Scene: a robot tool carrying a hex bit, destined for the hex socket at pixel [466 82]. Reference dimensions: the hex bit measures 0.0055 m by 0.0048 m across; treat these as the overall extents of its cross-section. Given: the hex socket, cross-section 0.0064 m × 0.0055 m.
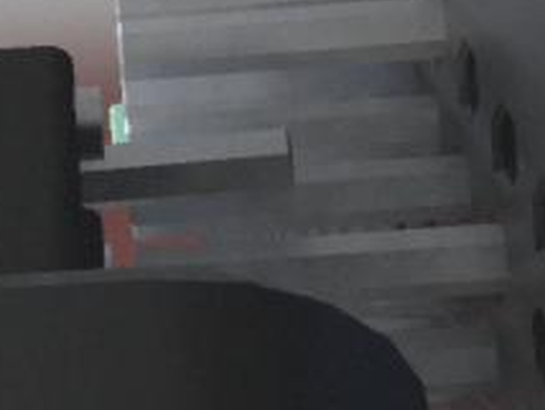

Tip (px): (290, 160)
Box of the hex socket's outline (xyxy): [457, 46, 476, 118]
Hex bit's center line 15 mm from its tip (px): (107, 176)
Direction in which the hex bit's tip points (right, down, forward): [0.99, -0.09, -0.11]
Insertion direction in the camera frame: [0.99, -0.07, -0.08]
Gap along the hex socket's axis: 15.1 mm
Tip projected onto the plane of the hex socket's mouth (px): (479, 147)
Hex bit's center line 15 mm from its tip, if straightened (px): (107, 173)
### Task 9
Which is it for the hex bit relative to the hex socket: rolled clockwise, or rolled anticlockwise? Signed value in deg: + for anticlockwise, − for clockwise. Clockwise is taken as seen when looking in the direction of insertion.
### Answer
-17
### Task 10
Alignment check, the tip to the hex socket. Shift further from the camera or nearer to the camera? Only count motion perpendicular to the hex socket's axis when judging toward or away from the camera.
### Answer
Further
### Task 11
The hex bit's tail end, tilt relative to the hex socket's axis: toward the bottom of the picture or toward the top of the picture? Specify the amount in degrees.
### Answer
Down, 1 degree
